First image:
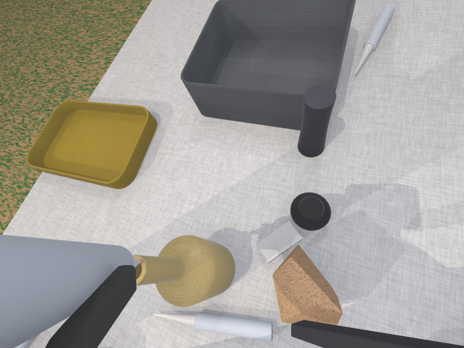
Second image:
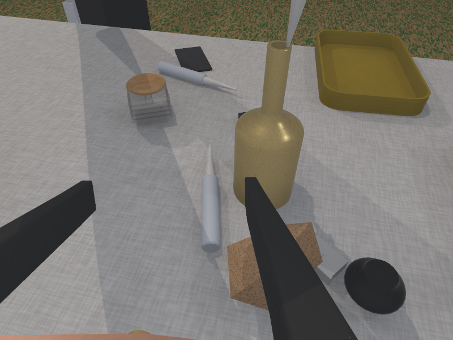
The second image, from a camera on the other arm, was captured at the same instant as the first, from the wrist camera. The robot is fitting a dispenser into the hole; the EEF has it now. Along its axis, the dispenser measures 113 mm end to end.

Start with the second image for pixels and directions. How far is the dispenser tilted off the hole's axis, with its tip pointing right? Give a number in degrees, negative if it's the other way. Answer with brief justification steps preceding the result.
Tip at [287, 46]
20 mm back along its center line: [294, 19]
If it were straight, that would be at [292, 10]
The difference has a component of 2.6 px right
At about 1.87 px/mm, that's 2.6 / 1.87 = 1.4 mm
Its rear end leans asin(1.4 / 20) = 4° that way, so its tip points left
=> -4
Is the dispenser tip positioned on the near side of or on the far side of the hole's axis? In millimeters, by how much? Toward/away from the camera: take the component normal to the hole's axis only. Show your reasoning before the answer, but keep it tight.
The second image: tip at [287, 46], hole at [279, 45]
The first image: tip at [138, 261], hole at [133, 270]
Let g be the gap along the axis, d the offset away from the second image's camera, and s the offset to the right in the second image
s ≈ 4.7 mm
In the second image it looks -0.2 mm out along the axis: 0.92 g + 0.39 d = -0.2
In the first image it looks -2.1 mm out along the axis: 0.58 g + 0.77 d - 0.26 s = -2.1
Solving: g = 0.4 mm, d = -1.4 mm
=> 1.4 mm to the near side
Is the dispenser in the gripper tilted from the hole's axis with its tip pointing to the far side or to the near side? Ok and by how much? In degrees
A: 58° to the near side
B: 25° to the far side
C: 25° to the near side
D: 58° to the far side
B
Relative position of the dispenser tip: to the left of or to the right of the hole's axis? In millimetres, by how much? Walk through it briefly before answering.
Tip at [287, 46], hole at [279, 45]
Gap along the axis ≈ 0.5 mm
Pushed straight in, it lands at [287, 46]
Its miss has a component of 8.0 px right
Scale that way ≈ 1.7 px/mm
Offset = 8.0 / 1.7 = 4.7 mm
=> 4.7 mm right
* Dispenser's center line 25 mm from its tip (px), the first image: [126, 264]
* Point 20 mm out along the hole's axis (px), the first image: [103, 271]
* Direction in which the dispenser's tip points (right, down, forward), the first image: [-0.20, 0.32, 0.93]
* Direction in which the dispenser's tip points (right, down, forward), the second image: [0.00, 0.36, 0.93]
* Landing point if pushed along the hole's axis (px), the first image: [139, 261]
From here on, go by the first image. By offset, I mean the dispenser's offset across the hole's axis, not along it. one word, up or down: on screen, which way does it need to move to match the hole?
down
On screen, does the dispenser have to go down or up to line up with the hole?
Down
